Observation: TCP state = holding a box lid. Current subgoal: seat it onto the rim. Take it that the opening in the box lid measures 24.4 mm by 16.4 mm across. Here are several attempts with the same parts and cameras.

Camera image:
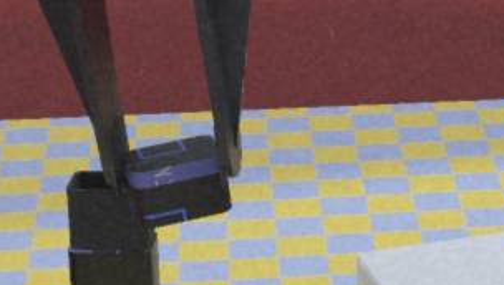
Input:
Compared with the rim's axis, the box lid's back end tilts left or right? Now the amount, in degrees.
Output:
left, 6 degrees

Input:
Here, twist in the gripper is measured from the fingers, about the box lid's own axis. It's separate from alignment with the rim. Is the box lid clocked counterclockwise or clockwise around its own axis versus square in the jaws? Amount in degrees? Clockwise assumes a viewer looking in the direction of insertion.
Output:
counterclockwise, 21 degrees

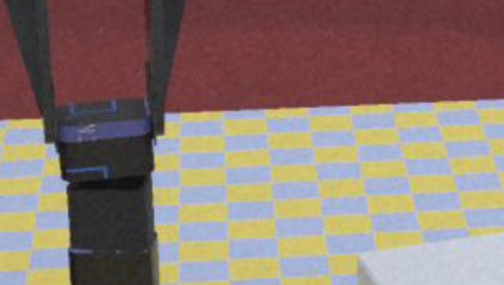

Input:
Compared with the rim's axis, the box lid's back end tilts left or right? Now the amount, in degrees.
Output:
left, 2 degrees

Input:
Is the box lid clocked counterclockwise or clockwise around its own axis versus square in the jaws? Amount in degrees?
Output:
clockwise, 1 degree

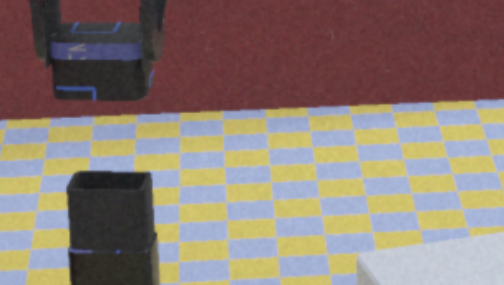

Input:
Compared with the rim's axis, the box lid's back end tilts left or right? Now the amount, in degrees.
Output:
0 degrees

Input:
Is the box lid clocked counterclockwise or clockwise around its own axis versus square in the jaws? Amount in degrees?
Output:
0 degrees

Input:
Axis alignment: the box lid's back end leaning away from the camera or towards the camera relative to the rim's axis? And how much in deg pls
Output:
0 degrees

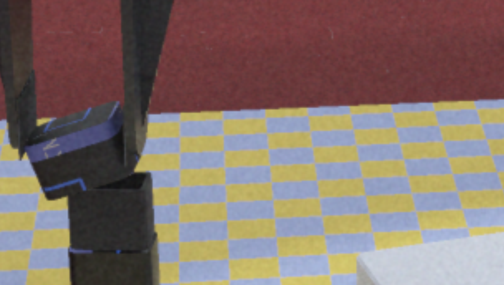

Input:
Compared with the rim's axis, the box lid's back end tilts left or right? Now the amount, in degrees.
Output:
left, 18 degrees

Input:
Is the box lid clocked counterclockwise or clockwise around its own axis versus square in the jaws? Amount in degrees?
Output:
0 degrees

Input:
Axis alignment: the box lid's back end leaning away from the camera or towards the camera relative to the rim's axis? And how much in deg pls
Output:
away, 5 degrees

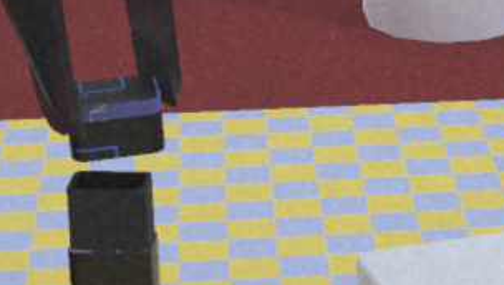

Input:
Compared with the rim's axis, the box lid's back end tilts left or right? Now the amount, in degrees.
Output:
left, 3 degrees

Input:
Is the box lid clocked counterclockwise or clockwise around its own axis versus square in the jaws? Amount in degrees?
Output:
clockwise, 23 degrees

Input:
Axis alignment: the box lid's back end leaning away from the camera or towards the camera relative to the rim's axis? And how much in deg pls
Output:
towards, 3 degrees

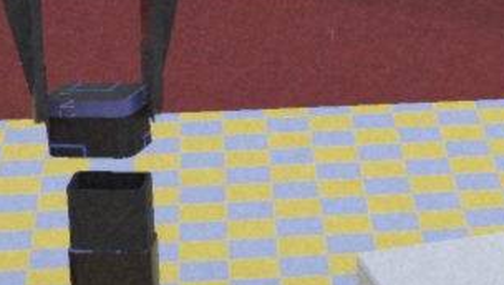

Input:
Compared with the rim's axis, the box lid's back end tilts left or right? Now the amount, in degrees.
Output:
left, 3 degrees

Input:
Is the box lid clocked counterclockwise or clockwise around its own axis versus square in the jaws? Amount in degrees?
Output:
clockwise, 30 degrees

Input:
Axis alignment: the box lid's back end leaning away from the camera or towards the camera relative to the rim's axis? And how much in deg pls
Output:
away, 5 degrees

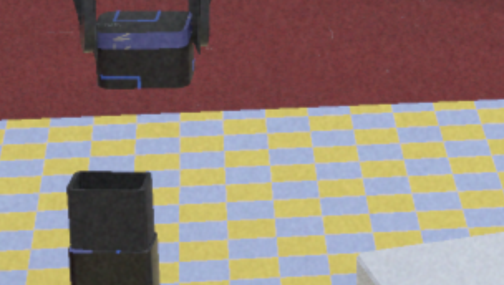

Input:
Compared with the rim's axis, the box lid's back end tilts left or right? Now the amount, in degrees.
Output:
left, 1 degree

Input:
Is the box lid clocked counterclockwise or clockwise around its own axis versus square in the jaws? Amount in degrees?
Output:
clockwise, 14 degrees

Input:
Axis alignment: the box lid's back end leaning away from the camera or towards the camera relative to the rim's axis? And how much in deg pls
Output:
towards, 1 degree

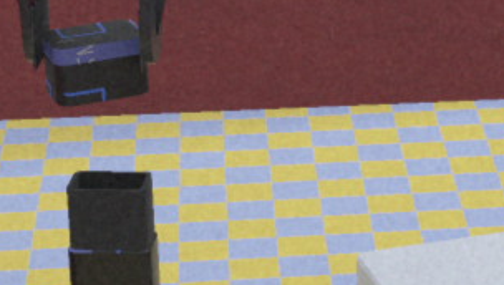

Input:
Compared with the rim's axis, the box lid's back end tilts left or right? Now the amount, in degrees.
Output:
left, 1 degree

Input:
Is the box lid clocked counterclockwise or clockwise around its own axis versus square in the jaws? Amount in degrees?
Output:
counterclockwise, 25 degrees

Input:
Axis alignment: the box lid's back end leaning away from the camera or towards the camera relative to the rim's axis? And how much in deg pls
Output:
0 degrees
